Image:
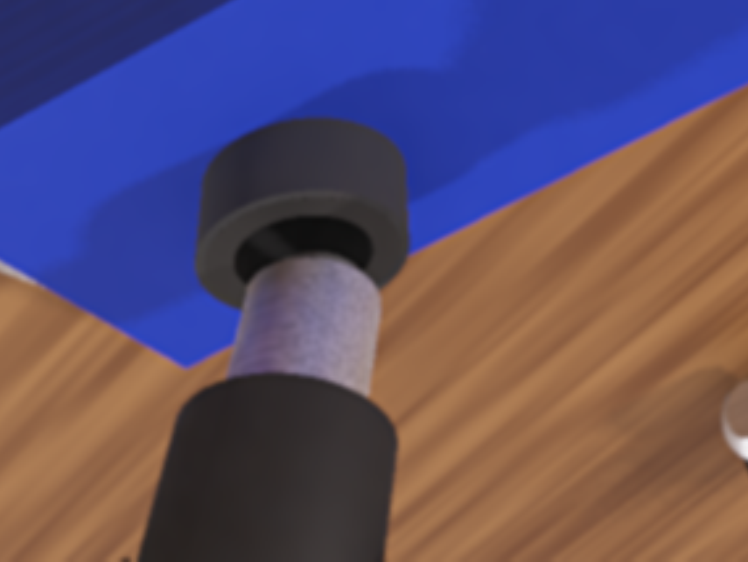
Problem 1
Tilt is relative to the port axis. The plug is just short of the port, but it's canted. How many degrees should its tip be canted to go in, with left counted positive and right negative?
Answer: +10.2°
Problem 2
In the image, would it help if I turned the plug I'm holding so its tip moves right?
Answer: No
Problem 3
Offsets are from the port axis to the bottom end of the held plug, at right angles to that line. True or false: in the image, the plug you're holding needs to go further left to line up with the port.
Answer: True
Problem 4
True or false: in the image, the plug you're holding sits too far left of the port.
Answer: False
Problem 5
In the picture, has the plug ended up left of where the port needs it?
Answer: No
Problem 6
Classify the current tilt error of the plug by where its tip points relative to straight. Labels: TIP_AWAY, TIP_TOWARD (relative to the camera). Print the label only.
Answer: TIP_AWAY
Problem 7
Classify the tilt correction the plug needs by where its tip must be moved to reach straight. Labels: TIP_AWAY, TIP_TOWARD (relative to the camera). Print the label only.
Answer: TIP_TOWARD
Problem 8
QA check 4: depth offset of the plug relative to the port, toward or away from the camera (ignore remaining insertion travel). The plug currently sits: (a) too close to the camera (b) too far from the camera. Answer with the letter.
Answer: b
